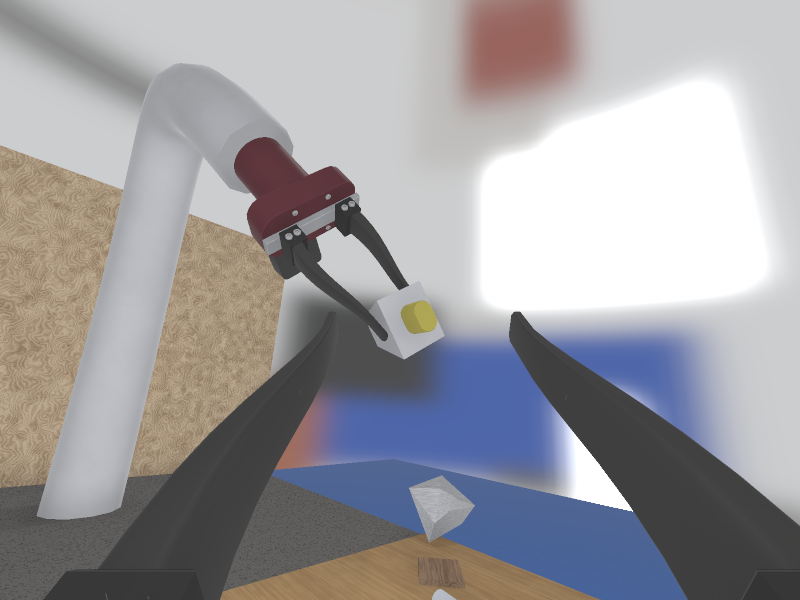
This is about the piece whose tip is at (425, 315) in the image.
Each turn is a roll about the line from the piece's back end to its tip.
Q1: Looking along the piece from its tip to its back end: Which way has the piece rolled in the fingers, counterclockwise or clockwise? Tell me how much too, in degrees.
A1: clockwise, 8.5°
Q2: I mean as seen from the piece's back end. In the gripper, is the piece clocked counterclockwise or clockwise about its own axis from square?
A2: counterclockwise
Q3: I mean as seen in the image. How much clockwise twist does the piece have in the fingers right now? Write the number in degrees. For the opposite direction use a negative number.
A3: 8.5
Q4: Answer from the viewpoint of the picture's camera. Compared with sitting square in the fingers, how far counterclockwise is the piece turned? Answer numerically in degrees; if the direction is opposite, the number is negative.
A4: -8.5
